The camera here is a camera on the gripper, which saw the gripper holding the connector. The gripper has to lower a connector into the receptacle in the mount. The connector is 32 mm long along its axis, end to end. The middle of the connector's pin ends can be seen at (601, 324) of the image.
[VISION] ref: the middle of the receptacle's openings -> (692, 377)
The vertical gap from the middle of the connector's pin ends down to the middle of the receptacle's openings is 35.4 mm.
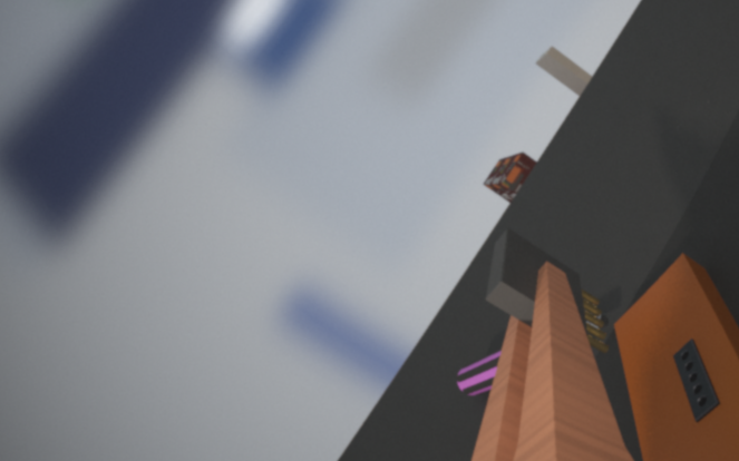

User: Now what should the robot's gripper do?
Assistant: It's lined up and straight, so push it straight in.
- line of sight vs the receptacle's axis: 51°
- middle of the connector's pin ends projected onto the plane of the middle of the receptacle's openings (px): (693, 376)
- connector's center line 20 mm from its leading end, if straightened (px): (539, 287)
